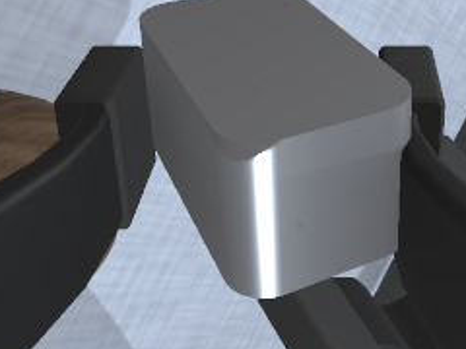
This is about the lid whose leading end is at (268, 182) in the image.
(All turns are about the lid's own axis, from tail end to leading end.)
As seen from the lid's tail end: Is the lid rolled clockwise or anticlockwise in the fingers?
anticlockwise
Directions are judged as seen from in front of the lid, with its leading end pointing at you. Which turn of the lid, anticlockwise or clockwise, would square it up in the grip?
anticlockwise
